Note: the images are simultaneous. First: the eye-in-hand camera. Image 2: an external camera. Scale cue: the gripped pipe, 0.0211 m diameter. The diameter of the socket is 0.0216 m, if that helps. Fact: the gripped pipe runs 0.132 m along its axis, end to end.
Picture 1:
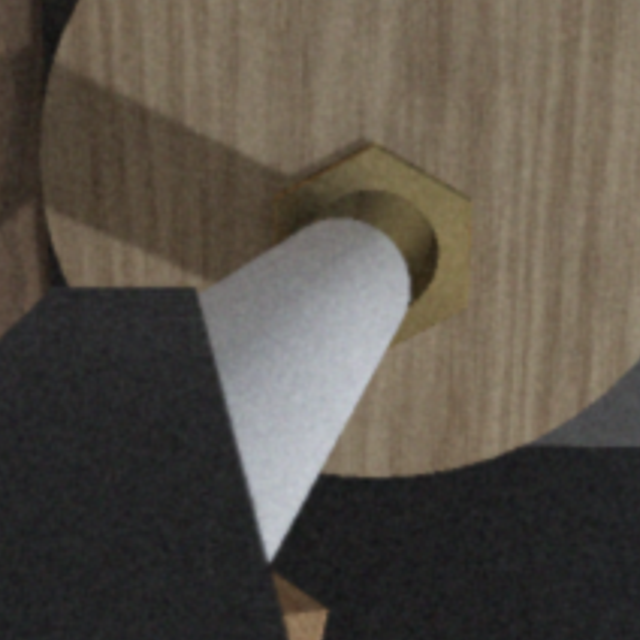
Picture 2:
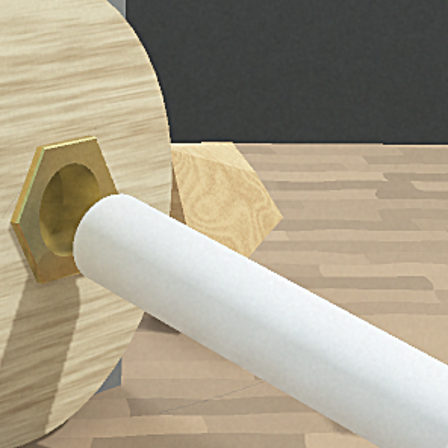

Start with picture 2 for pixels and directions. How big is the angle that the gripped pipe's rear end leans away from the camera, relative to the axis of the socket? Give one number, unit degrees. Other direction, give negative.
-10
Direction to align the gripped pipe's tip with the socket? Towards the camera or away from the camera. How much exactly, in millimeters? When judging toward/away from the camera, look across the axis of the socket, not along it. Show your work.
Picture 2: tip at (110, 237), socket at (70, 209)
Picture 1: tip at (340, 286), socket at (371, 254)
Let g be the gap along the axis, d the offset away from picture 2's camera, and s the offset downward in picture 2
s ≈ 4.5 mm
In picture 2 it looks 10.1 mm out along the axis: 0.78 g + 0.63 d = 10.1
In picture 1 it looks 4.3 mm out along the axis: 0.33 g + 0.85 d - 0.41 s = 4.3
Solving: g = 10.4 mm, d = 3.2 mm
Final answer: 3.2 mm towards
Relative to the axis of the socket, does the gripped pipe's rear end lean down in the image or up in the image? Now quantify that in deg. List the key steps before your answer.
Tip at (110, 237)
50 mm back along its center line: (253, 317)
If it were straight, that would be at (291, 274)
The difference has a component of 48.9 px down in the image
At about 4.62 px/mm, that's 48.9 / 4.62 = 10.6 mm
Its rear end leans asin(10.6 / 50) = 12° that way, so its tip points up in the image
Final answer: 12° down
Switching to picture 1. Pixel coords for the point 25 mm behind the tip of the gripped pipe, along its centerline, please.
(318, 309)
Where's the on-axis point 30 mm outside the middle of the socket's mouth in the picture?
(381, 324)
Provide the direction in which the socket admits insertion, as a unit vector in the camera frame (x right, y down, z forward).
[0.04, -0.22, 0.97]
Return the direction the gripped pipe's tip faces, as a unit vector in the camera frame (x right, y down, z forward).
[0.19, 0.00, 0.98]
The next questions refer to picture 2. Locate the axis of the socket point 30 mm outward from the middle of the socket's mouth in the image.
(175, 230)
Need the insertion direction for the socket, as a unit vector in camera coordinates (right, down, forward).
[-0.85, -0.18, 0.50]
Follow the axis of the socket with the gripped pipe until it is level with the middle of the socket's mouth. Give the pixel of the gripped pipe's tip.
(75, 230)
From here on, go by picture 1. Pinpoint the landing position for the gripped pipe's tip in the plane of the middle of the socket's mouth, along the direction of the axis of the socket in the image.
(338, 263)
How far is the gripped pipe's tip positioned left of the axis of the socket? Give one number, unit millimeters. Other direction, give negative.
+5.3
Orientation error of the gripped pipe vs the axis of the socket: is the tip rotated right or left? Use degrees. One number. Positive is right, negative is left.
+7
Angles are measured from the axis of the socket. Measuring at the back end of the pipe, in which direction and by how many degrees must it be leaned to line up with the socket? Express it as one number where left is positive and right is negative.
-7°
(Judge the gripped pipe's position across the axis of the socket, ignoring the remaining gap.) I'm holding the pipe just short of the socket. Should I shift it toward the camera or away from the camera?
I should shift it toward the camera.
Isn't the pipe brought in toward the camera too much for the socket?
No
